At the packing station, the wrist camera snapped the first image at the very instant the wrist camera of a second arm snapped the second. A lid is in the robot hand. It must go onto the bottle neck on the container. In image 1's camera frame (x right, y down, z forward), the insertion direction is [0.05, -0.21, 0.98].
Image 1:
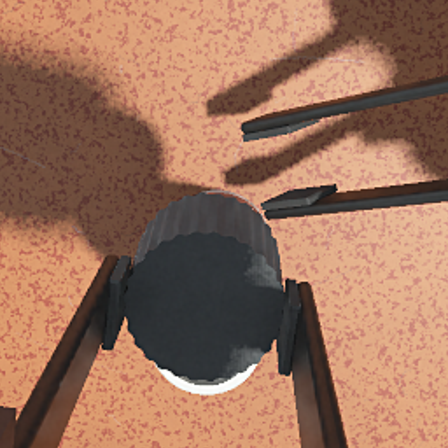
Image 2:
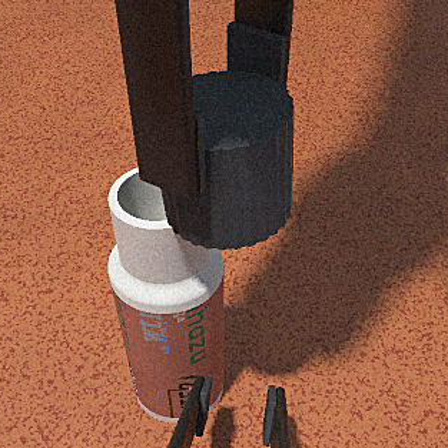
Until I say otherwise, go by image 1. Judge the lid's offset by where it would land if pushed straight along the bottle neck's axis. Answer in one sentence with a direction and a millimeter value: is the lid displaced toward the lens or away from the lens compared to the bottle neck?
It is displaced 19.4 mm toward the lens.
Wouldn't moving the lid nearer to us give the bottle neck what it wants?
No
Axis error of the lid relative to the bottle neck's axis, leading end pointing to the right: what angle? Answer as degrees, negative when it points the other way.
-1
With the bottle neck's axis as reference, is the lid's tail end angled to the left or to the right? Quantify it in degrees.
right, 1 deg
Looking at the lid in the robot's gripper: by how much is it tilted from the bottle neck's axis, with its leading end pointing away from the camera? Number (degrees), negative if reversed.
-4
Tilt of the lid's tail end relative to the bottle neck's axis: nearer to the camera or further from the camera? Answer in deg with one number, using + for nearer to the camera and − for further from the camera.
-4
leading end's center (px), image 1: [208, 260]
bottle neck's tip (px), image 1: [205, 342]
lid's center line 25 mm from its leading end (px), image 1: [203, 307]
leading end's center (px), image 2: [228, 206]
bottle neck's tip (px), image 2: [158, 193]
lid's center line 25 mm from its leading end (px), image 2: [220, 109]
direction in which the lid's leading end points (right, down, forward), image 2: [0.06, 0.62, 0.79]
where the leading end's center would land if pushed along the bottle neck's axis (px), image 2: [228, 216]
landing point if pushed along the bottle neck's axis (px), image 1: [208, 257]
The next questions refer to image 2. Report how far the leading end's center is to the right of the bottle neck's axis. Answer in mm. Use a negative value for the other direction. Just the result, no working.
16.9
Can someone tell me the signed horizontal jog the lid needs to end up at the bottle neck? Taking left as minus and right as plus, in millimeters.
-16.9 mm
